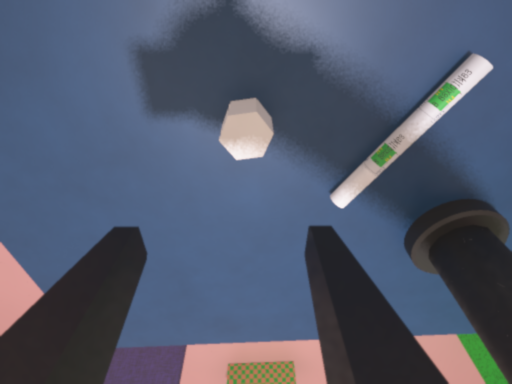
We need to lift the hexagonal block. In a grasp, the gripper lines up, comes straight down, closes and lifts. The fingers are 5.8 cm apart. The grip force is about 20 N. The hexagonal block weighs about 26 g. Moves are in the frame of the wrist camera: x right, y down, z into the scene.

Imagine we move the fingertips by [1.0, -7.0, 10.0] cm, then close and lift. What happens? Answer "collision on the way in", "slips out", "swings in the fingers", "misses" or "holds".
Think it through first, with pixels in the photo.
Open fingertips: [214, 118] and [295, 118]
Their height above the table: 1.5 cm
Way in: clear.
The fingers overlap it by 1.5 cm from their tips.
Width at the pads: 3.6 cm
Once gripped, the pads press on it about 10° from head-on.
Weight: about 26 g
Center of mass: [246, 128], 0.8 cm horizontally from the middle of where it's gripped
The pads can hold that.
Answer: holds

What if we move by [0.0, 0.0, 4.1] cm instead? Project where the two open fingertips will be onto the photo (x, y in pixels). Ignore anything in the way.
[176, 226] and [291, 225]

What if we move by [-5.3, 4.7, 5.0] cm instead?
[82, 311] and [190, 311]

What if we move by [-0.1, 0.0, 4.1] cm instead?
[174, 226] and [290, 225]

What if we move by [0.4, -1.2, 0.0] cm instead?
[153, 206] and [316, 205]
